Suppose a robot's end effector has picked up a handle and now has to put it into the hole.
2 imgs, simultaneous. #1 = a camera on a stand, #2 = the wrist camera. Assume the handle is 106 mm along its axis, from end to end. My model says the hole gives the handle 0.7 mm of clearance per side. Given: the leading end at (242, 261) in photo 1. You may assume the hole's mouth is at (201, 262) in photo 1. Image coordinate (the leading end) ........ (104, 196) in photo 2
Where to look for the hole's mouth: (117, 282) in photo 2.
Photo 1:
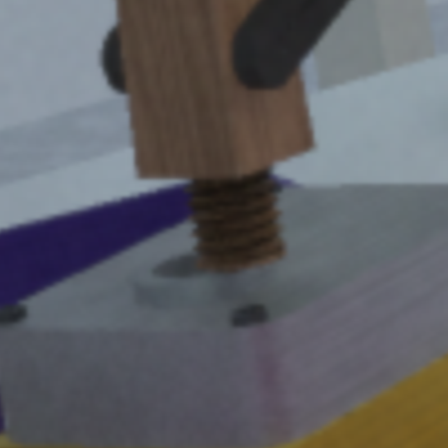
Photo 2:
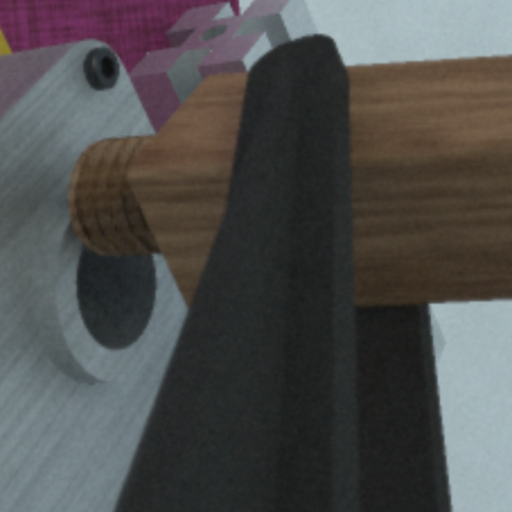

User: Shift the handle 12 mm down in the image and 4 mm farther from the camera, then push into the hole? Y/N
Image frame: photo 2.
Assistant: No. Swing the handle's rear end 2° up in the image and 2° farther from the camera, pivoting on its leading end. Then make that move, and slide it straight in.
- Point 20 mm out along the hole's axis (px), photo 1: (180, 150)
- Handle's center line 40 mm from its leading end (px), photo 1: (206, 29)
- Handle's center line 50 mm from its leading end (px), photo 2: (424, 178)
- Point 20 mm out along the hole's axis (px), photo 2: (238, 273)
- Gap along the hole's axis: 1 mm
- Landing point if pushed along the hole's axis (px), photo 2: (97, 197)
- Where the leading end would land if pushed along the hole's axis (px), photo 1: (243, 268)
